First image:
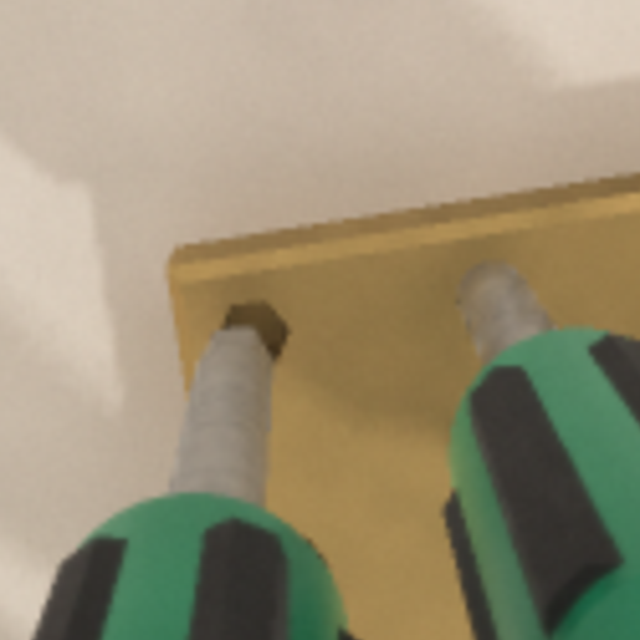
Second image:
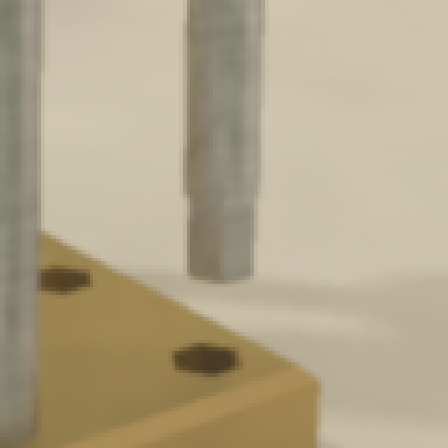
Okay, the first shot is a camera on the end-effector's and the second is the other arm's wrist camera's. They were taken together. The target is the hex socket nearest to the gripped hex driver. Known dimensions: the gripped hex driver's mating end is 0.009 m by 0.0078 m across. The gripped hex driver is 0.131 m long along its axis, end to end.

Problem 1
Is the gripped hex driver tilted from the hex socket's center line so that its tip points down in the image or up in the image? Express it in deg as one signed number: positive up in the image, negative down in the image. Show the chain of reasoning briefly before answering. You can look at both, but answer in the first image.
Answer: Tip at (236,360)
50 mm back along its center line: (214,514)
If it were straight, that would be at (212,500)
The difference has a component of 13.7 px down in the image
At about 11.45 px/mm, that's 13.7 / 11.45 = 1.2 mm
Its back end leans asin(1.2 / 50) = 1° that way, so its tip points up in the image
Answer: 1
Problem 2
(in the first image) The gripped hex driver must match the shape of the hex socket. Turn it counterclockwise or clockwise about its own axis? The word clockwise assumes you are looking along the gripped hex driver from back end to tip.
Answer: Counterclockwise
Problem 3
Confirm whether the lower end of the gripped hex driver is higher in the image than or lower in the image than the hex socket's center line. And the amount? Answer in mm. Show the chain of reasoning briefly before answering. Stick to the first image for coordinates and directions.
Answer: Tip at (236,360), hex socket at (253,335)
Gap along the axis ≈ 10.7 mm
Pushed straight in, it lands at (239,339)
Its miss has a component of 4.3 px down in the image
Scale that way ≈ 8.07 px/mm
Offset = 4.3 / 8.07 = 0.5 mm
Answer: 0.5 mm lower
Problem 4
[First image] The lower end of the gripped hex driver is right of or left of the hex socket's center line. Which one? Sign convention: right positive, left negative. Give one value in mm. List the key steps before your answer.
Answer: Tip at (236,360), hex socket at (253,335)
Gap along the axis ≈ 10.7 mm
Pushed straight in, it lands at (239,339)
Its miss has a component of 13.9 px left
Scale that way ≈ 8.05 px/mm
Offset = 13.9 / 8.05 = 1.7 mm
Answer: -1.7
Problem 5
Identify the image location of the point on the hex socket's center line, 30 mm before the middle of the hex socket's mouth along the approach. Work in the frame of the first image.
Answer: (244,400)
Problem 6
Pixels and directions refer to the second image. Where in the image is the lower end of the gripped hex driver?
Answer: (220,272)
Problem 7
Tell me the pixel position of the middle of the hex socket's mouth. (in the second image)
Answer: (206,359)
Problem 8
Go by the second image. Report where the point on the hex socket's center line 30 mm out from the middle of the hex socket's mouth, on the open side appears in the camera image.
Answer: (215,121)
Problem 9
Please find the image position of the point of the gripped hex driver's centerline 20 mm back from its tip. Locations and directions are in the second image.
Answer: (223,111)
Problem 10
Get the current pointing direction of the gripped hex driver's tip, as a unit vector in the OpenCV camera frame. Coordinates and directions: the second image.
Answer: [-0.03, 0.95, 0.31]
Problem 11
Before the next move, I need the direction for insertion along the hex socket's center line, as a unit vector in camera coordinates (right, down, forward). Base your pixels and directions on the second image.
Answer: [-0.05, 0.94, 0.33]
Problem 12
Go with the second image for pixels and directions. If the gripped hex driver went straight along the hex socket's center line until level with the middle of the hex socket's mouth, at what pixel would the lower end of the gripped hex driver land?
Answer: (217,355)
